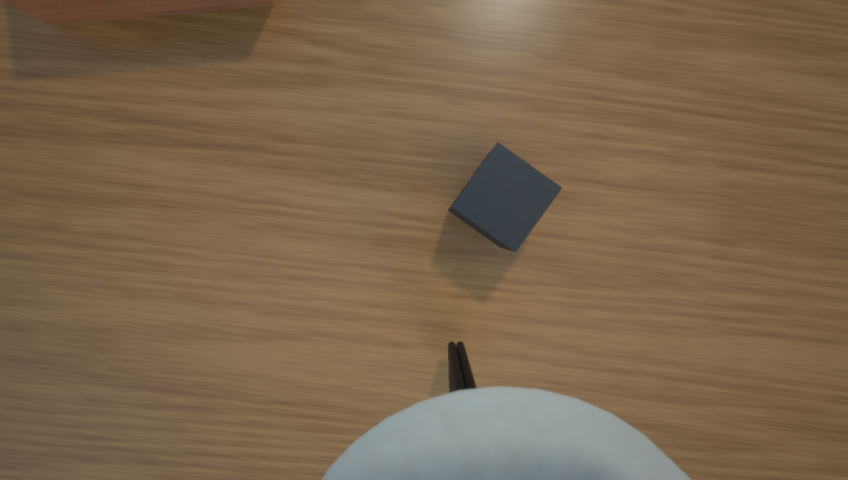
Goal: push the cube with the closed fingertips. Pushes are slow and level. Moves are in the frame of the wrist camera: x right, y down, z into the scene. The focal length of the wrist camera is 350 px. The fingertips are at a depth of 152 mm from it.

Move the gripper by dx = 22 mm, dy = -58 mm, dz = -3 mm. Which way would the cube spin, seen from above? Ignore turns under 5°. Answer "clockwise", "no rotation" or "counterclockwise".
counterclockwise
